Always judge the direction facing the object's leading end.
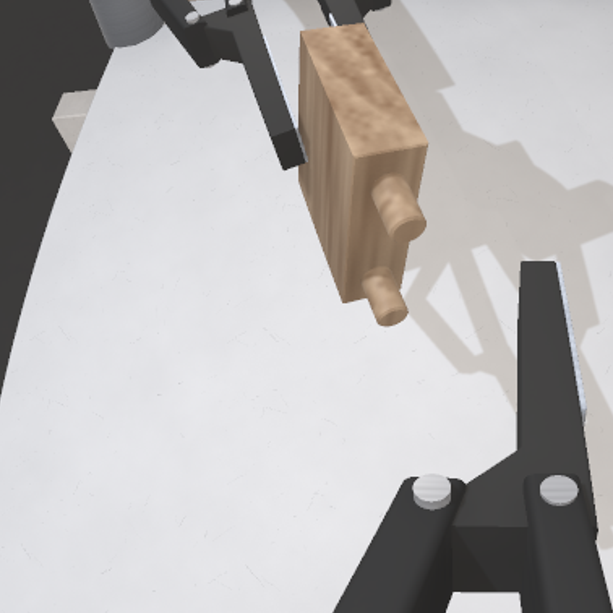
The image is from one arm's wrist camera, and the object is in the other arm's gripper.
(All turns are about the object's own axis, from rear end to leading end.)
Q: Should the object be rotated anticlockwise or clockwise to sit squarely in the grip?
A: anticlockwise
